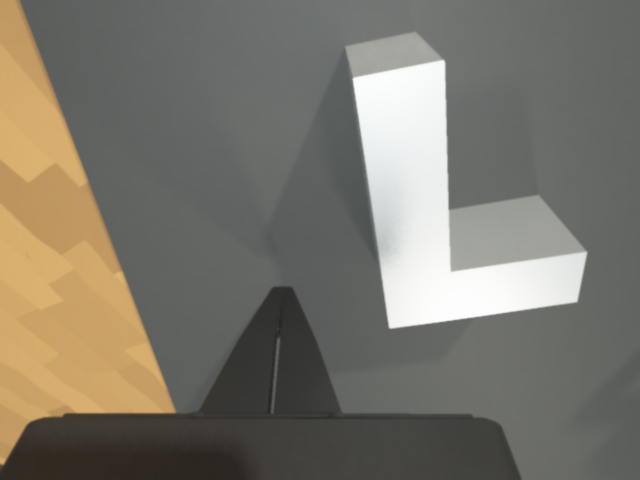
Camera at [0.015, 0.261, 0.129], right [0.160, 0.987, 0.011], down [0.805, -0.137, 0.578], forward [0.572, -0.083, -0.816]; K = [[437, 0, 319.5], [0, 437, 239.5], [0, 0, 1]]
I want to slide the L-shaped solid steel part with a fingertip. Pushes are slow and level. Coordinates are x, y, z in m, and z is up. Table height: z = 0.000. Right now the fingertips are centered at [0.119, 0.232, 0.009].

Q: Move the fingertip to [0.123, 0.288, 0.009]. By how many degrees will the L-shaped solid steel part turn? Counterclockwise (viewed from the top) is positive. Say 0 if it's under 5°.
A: 30

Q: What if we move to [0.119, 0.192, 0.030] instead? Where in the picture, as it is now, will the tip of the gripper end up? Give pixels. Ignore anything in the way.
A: [162, 346]

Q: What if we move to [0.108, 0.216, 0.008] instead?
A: [232, 269]

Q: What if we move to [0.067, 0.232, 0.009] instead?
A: [246, 162]
